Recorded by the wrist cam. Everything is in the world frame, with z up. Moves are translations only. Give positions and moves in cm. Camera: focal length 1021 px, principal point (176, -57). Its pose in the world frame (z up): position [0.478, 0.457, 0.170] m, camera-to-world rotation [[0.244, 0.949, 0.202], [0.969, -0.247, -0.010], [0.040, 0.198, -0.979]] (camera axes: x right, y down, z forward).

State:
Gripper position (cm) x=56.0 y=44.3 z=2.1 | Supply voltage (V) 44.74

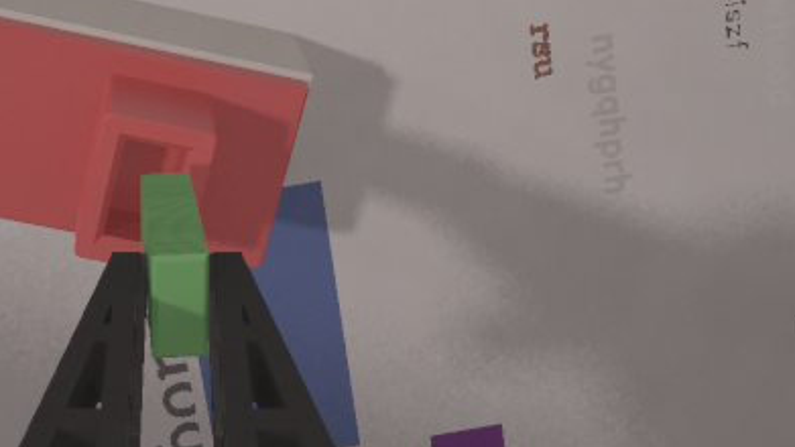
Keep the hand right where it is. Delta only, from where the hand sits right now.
x=0.0 y=0.0 z=0.0

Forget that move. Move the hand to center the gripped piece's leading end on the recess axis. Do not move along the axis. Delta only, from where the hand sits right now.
x=0.1 y=-0.4 z=0.0
